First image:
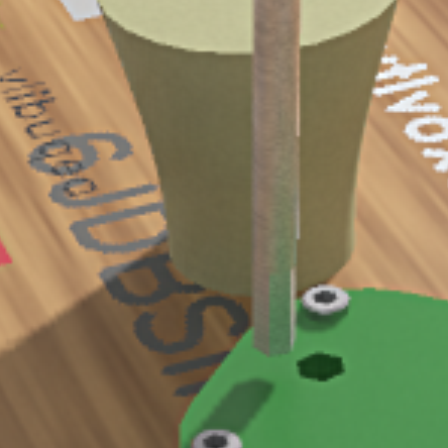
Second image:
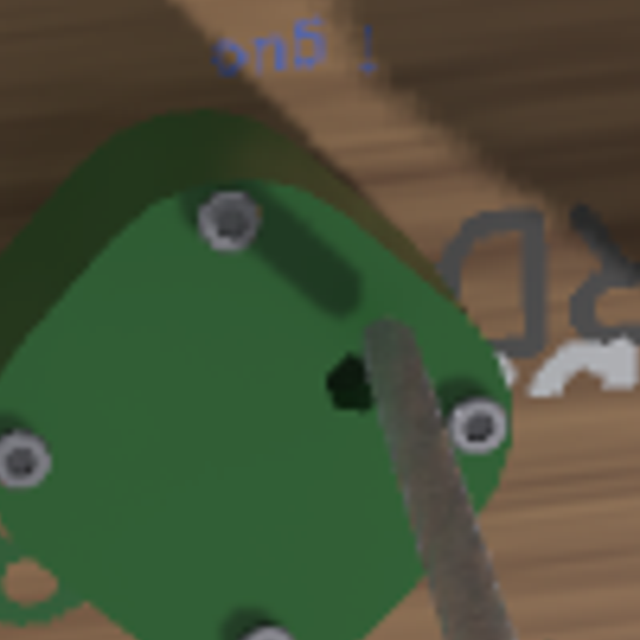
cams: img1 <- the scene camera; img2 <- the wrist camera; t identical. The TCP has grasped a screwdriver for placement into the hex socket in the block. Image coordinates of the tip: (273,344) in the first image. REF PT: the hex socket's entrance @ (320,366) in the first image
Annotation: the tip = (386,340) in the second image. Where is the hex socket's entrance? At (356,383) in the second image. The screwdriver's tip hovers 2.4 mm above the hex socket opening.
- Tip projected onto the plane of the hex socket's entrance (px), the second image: (379,330)
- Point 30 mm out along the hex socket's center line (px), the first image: (309,87)
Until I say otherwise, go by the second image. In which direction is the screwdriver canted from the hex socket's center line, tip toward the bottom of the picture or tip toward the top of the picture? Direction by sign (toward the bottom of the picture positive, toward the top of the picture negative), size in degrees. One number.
-1.2
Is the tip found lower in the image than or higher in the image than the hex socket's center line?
Higher
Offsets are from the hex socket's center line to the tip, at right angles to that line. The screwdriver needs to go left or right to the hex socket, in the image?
Left
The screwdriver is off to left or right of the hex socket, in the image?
Right
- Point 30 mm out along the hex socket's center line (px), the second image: (444,524)
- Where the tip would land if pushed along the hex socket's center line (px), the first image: (274,366)
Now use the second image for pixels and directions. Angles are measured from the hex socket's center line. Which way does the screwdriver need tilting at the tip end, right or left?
Left
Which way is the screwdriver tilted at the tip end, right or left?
Right
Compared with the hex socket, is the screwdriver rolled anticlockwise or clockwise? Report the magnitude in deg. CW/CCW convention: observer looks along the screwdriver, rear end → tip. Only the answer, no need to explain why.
Clockwise, 18.4°
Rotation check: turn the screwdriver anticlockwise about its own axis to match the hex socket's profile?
Yes
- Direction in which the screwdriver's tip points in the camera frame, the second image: [0.05, -0.42, 0.90]
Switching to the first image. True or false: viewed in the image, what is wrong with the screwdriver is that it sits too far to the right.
False
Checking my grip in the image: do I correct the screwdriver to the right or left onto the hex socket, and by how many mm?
Right, 4 mm
